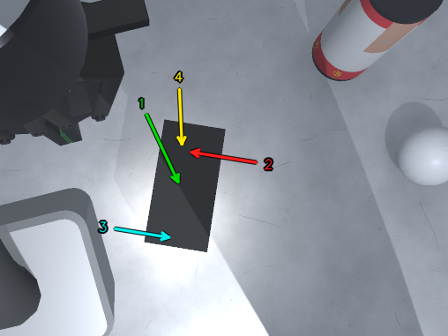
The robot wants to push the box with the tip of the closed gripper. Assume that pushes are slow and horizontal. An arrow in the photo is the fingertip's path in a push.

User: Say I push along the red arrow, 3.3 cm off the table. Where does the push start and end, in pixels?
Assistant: From (255, 162) to (191, 152)

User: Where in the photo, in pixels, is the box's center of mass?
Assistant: (183, 190)

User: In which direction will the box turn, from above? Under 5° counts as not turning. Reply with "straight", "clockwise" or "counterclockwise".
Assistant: counterclockwise
